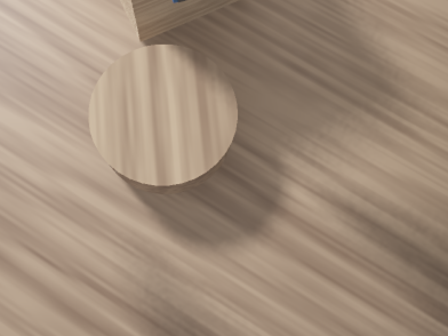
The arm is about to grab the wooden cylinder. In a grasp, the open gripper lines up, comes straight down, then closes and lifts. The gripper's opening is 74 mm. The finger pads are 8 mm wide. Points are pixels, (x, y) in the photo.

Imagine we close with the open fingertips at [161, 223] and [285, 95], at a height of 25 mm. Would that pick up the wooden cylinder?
No.
